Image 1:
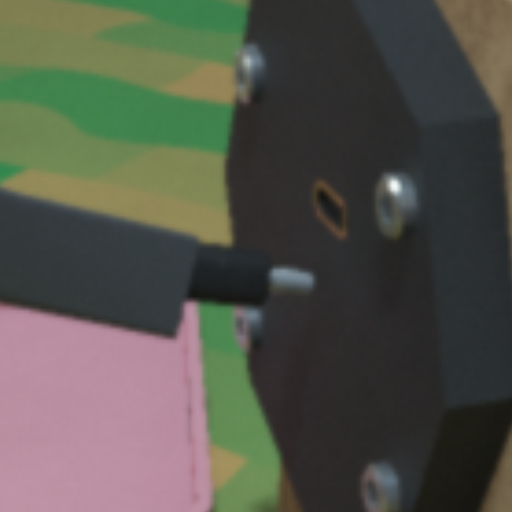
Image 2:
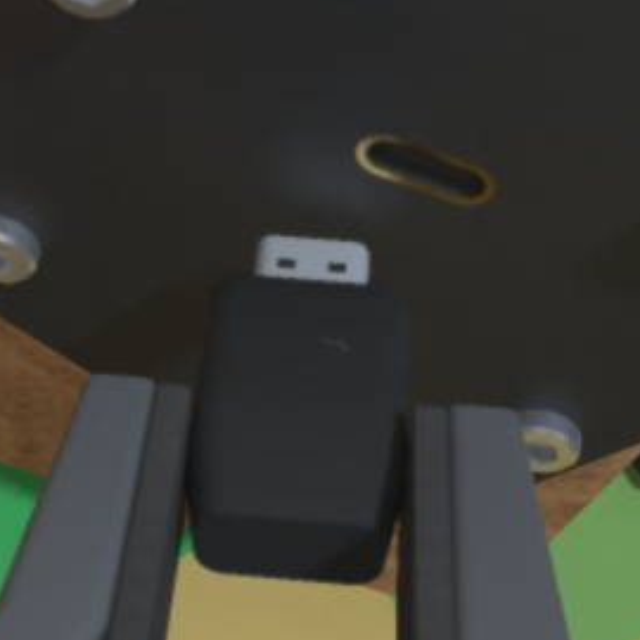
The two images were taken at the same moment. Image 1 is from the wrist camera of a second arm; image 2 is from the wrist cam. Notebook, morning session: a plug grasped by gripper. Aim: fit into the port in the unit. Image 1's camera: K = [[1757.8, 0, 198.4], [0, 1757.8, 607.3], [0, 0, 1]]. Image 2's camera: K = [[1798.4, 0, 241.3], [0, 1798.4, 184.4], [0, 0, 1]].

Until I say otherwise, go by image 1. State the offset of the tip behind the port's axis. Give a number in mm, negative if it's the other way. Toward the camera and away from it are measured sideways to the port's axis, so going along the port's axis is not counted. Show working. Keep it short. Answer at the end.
Image 1: tip at (298, 282), port at (331, 209)
Image 2: tip at (312, 250), port at (425, 169)
Let g be the gap along the axis, d the offset away from image 1's camera, and s the offset downward in image 1
s ≈ 7.8 mm
In image 1 it looks 4.7 mm out along the axis: 0.94 g + 0.34 d - 0.01 s = 4.7
In image 2 it looks -7.0 mm across the axis (right is positive): -0.99 d + 0.16 s = -7.0
Solving: g = 2.1 mm, d = 8.3 mm
Final answer: 8.3
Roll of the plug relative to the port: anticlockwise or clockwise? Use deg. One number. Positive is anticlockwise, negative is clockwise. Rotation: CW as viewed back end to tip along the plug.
17
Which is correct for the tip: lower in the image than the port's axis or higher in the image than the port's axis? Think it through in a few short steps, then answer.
Tip at (298, 282), port at (331, 209)
Gap along the axis ≈ 2.0 mm
Pushed straight in, it lands at (314, 280)
Its miss has a component of 68.4 px toward the bottom of the picture
Scale that way ≈ 8.72 px/mm
Offset = 68.4 / 8.72 = 7.8 mm
Final answer: Lower
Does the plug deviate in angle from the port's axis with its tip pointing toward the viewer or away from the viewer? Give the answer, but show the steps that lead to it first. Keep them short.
If it were straight, the plug would be seen about 71° from end-on
It's seen about 63° from end-on
Its back end leans 71 - 63 = 8° toward the viewer, so its tip points away from the viewer
Final answer: Away
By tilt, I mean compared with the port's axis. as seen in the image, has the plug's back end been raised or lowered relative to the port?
it's been raised.
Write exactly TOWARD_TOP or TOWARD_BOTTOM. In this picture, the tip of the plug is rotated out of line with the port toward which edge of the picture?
TOWARD_BOTTOM
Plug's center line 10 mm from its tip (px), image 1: (223, 274)
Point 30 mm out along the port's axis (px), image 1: (75, 241)
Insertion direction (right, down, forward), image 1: [0.95, -0.17, 0.24]
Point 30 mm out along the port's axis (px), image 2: (353, 543)
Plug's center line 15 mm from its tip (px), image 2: (301, 389)
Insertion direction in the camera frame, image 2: [0.21, -0.75, 0.62]
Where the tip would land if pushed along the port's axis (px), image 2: (317, 229)
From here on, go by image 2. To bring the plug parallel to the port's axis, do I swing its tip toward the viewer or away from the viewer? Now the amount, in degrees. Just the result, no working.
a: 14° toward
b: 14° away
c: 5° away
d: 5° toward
a
